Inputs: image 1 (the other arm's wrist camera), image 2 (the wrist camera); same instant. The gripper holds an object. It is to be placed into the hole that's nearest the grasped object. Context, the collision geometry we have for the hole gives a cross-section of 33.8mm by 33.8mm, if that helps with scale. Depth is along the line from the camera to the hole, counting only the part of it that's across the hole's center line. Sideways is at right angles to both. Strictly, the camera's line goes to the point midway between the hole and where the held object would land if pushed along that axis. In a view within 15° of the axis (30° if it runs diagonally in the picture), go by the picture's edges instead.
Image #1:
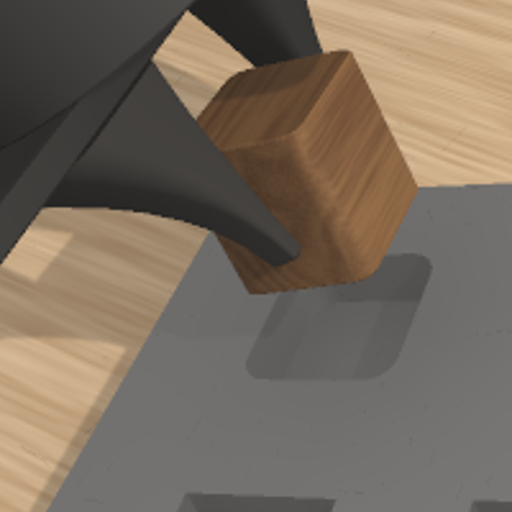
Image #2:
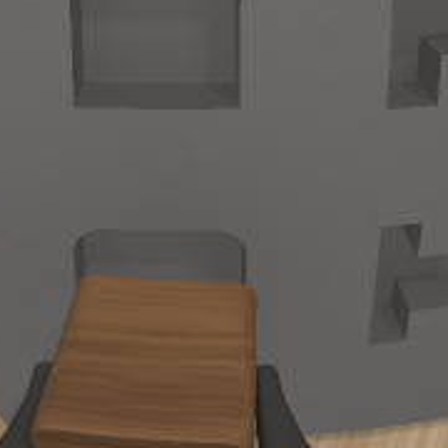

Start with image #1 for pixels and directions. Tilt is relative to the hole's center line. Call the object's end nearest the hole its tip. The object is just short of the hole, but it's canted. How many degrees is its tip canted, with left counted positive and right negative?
-3°

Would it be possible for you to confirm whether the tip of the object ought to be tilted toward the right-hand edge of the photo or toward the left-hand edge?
It ought to be tilted toward the left-hand edge.

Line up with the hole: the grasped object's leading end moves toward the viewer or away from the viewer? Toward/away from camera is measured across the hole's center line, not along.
Away

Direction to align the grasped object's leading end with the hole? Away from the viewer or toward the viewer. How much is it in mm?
Away, 7 mm

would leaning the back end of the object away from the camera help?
no

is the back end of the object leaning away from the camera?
yes

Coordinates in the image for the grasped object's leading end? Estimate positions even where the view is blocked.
(335, 239)

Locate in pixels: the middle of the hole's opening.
(340, 314)

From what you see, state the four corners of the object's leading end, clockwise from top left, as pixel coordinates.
(302, 203), (421, 184), (371, 280), (244, 296)

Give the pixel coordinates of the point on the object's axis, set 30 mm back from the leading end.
(268, 113)

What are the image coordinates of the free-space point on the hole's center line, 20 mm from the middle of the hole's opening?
(307, 243)

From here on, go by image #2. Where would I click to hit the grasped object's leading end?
(168, 337)

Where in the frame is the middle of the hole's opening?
(161, 298)

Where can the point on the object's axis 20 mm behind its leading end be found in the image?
(154, 425)

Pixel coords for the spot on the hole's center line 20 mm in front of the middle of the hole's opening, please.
(157, 360)

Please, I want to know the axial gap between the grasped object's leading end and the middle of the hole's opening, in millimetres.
23 mm

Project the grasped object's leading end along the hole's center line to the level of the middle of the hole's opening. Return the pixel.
(170, 267)

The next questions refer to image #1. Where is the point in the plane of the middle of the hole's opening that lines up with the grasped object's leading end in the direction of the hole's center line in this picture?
(372, 321)
